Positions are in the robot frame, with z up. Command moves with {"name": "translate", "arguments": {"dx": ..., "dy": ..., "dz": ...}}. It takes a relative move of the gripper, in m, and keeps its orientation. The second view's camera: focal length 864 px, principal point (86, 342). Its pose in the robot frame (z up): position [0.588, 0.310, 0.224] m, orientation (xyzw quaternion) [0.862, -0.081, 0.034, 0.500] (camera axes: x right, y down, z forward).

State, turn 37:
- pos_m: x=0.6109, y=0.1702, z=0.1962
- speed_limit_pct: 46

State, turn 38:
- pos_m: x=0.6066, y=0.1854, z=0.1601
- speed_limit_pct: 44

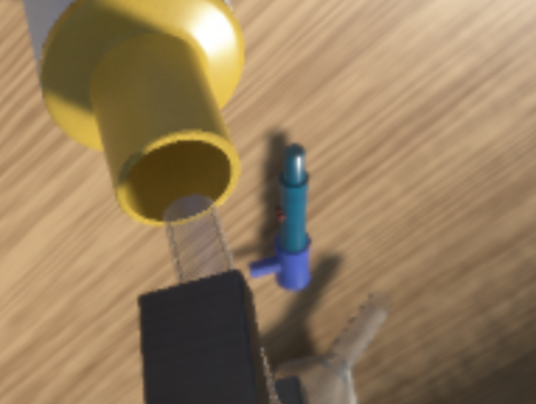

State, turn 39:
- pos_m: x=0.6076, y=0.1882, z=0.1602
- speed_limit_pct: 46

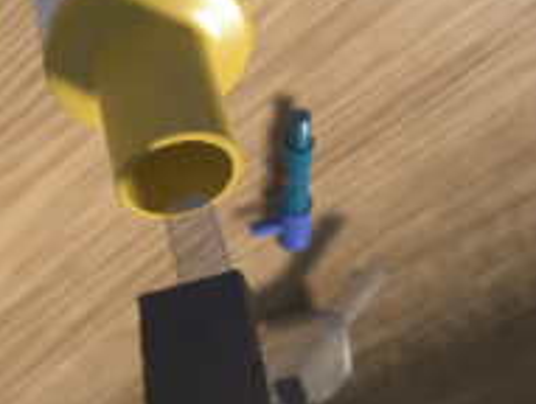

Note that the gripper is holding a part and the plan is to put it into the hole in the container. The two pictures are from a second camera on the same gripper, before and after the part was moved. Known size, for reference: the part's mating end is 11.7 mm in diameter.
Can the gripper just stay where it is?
{"name": "translate", "arguments": {"dx": 0.0000, "dy": 0.0000, "dz": 0.0000}}
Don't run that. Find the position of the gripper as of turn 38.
x=0.6066, y=0.1854, z=0.1601
